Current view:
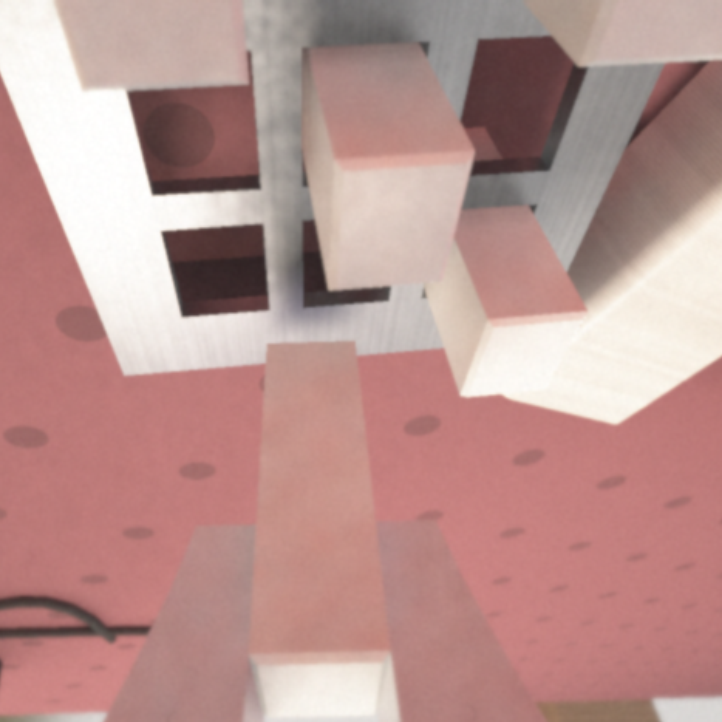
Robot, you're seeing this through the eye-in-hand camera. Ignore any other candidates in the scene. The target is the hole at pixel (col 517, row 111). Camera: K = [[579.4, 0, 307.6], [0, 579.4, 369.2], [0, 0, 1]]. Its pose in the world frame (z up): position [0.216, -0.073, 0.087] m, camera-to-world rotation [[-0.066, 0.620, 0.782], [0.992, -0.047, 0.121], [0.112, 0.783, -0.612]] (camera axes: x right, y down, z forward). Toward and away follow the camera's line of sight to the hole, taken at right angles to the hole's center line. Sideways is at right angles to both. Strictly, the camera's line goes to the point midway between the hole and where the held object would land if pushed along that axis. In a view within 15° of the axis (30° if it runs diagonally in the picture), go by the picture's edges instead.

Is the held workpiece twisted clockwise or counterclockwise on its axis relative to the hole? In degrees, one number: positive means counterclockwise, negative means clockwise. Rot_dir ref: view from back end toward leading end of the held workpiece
1
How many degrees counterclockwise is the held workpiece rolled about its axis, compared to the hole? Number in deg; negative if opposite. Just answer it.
1
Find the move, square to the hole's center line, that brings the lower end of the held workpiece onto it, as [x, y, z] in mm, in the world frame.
[-35.2, 23.9, 0.0]
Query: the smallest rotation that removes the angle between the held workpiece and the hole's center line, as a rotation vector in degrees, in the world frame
[-6, 9, 0]
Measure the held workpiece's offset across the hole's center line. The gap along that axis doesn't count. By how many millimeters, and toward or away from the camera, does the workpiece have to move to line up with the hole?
22 mm toward the camera.
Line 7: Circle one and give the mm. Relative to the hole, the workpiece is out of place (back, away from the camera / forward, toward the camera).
Back, away from the camera, 22 mm
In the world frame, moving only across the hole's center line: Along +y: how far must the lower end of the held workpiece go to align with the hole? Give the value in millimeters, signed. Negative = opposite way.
24
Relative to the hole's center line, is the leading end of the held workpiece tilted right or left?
right
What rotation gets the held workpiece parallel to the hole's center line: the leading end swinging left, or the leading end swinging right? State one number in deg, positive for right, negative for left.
-2
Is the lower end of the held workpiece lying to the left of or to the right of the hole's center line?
left
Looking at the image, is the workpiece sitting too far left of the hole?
Yes
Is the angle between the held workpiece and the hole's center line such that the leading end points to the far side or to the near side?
far side
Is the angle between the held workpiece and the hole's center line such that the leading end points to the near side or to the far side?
far side
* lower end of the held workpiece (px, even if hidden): [311, 378]
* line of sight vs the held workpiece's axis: 44°
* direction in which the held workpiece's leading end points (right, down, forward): [-0.01, -0.68, 0.73]
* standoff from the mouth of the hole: 12 mm
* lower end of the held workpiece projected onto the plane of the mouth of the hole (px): [303, 319]
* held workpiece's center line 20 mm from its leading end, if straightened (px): [329, 500]
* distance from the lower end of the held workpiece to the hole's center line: 43 mm
